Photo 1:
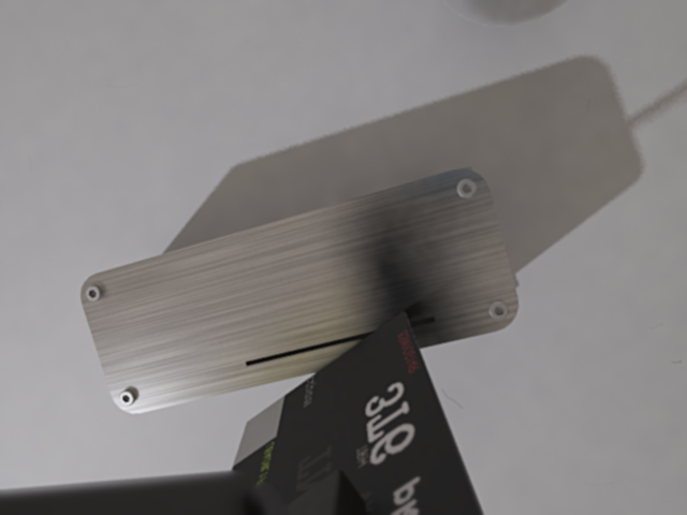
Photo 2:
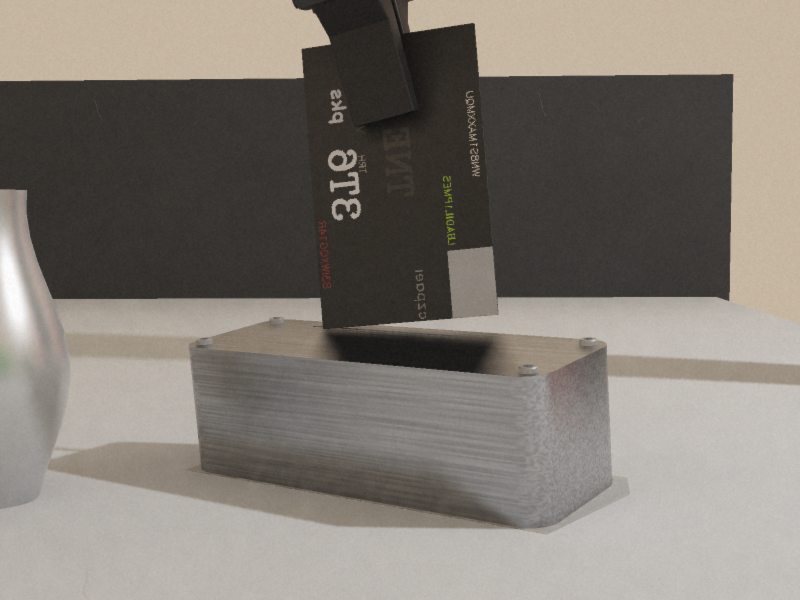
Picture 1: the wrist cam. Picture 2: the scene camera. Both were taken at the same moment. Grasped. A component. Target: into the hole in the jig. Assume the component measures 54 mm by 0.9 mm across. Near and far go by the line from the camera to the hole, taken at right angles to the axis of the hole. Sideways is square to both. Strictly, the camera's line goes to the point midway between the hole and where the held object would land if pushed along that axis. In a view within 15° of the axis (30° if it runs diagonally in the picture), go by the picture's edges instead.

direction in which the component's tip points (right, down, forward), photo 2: [0.08, 1.00, -0.03]
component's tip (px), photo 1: [324, 368]
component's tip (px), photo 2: [409, 322]
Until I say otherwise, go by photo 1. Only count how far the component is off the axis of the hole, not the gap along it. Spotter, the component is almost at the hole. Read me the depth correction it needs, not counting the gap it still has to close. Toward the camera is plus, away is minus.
+7.7 mm
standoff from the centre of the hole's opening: 0.0018 m
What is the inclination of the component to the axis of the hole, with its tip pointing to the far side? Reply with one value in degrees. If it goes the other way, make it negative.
-1
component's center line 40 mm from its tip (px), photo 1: [318, 459]
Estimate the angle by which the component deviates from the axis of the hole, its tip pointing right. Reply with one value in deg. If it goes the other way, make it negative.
-12
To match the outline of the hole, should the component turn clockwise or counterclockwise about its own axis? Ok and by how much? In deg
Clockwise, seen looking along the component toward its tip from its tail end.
clockwise, 21 degrees
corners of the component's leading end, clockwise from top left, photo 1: [250, 418], [399, 313], [401, 316], [252, 421]
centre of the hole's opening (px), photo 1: [337, 342]
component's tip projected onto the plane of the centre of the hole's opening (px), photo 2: [409, 328]
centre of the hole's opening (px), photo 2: [384, 331]
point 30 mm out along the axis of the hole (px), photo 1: [313, 380]
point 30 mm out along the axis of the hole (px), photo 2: [376, 230]
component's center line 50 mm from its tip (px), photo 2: [395, 155]
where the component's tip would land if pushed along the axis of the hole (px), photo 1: [325, 366]
